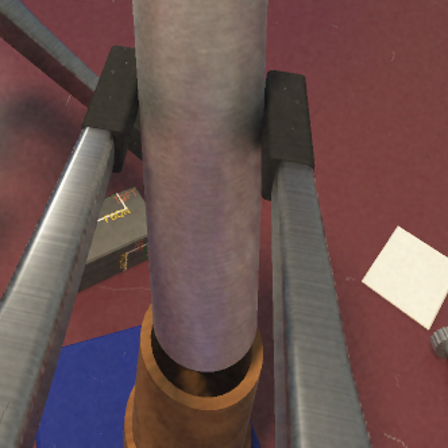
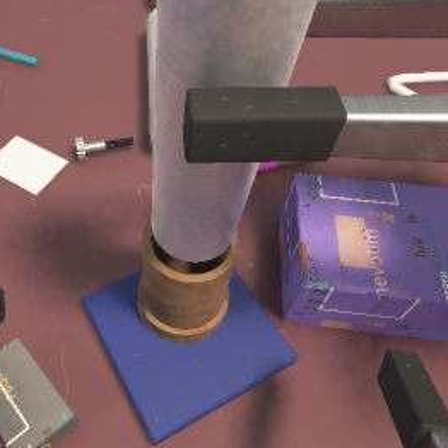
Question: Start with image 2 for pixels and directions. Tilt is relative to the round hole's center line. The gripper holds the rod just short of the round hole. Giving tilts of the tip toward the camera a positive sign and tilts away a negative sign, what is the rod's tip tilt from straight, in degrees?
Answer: -7°

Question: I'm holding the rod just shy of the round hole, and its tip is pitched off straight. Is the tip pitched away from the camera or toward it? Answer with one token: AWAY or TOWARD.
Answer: AWAY

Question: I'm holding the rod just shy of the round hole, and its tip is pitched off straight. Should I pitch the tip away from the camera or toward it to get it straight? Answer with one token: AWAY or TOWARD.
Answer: TOWARD
